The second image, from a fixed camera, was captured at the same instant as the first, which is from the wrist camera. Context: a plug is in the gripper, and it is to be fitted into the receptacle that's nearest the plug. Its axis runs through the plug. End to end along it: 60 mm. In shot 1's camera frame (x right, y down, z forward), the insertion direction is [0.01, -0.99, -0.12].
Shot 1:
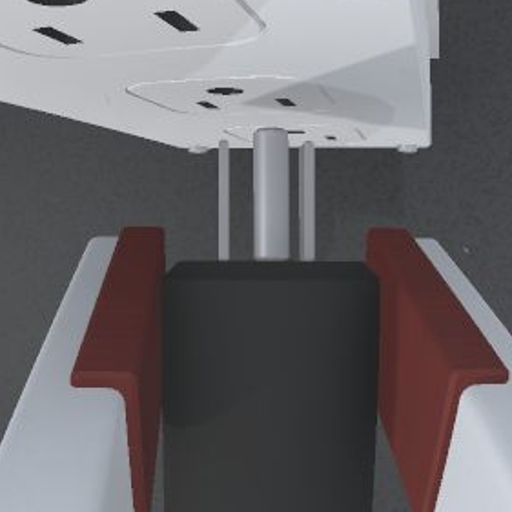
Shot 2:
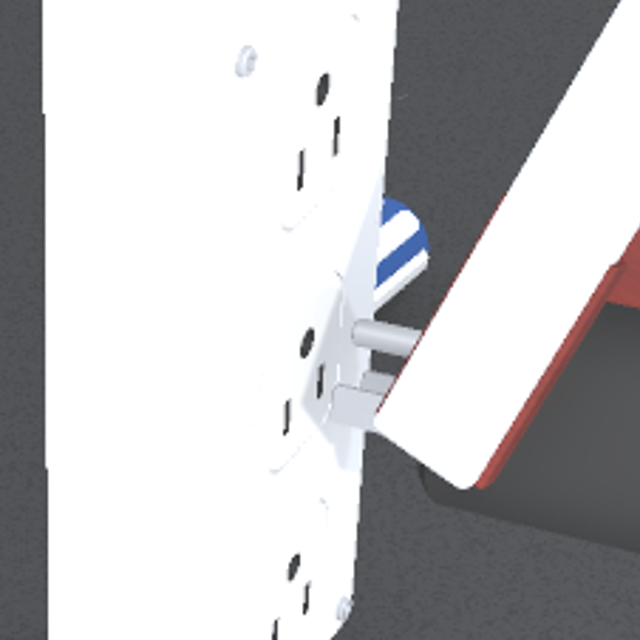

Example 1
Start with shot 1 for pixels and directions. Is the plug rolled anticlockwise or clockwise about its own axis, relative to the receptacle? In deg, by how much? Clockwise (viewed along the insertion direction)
Clockwise, 18.3°

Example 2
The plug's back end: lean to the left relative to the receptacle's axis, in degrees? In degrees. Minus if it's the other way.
-0.8

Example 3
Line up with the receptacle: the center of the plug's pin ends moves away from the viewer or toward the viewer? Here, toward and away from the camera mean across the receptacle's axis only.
Away

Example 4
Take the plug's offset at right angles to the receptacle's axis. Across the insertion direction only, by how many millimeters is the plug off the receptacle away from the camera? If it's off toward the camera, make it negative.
-2.1 mm

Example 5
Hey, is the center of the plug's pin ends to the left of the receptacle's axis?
No

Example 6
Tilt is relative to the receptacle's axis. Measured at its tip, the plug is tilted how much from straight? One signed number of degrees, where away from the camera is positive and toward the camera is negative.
+3.4°

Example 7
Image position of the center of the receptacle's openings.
(237, 98)

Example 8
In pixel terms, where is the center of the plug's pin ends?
(267, 137)

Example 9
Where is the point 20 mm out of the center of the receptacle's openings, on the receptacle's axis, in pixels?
(235, 231)

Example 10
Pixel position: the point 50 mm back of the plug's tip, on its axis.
(265, 476)

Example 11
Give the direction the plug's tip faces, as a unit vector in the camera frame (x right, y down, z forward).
[0.00, -1.00, -0.06]

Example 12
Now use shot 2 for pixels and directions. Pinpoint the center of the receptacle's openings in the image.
(305, 373)

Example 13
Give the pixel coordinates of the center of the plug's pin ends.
(351, 365)

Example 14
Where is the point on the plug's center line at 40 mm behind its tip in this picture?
(576, 417)

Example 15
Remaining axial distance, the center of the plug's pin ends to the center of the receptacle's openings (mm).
6.1 mm

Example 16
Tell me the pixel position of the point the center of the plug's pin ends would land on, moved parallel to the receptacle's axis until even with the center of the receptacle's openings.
(318, 355)

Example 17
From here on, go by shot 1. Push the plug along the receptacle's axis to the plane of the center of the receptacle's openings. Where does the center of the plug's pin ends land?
(267, 96)

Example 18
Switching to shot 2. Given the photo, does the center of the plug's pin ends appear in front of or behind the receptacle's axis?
Behind

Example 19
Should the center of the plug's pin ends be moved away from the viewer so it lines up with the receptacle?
No
